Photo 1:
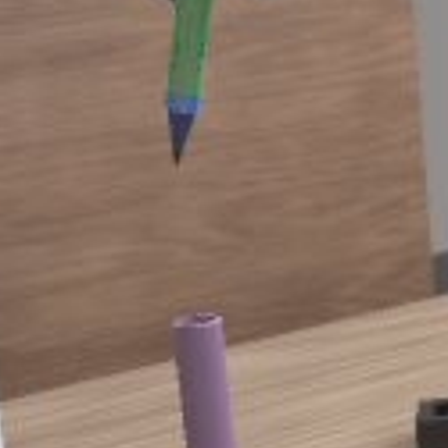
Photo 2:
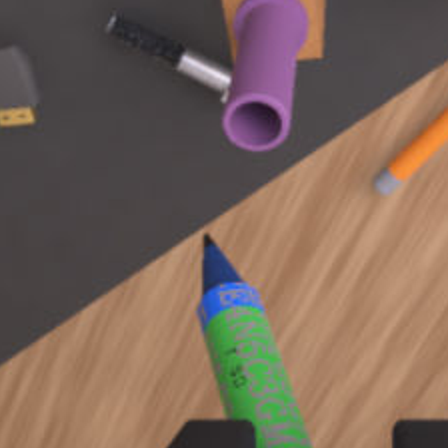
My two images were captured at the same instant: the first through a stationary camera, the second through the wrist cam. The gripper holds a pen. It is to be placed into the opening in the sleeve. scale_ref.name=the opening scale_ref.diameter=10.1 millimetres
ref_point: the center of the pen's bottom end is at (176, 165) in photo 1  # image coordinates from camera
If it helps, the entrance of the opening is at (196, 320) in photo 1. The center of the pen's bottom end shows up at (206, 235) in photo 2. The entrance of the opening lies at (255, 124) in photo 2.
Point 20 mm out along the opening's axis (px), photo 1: (187, 243)
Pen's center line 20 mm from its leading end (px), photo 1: (184, 88)
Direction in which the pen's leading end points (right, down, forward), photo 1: [-0.08, 0.84, 0.53]
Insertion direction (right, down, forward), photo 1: [0.13, 0.95, 0.30]
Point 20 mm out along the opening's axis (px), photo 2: (246, 185)
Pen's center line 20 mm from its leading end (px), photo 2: (236, 330)
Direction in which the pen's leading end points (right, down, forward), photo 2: [-0.32, -0.53, 0.79]
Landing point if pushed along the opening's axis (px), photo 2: (232, 104)
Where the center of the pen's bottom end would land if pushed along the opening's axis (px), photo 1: (193, 316)

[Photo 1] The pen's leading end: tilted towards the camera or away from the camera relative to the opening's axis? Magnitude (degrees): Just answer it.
14.8° away

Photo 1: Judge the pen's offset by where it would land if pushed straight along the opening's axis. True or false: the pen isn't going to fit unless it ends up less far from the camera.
True

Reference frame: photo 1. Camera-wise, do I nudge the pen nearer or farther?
nearer

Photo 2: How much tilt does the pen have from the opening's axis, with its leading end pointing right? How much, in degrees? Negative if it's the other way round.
-19.1
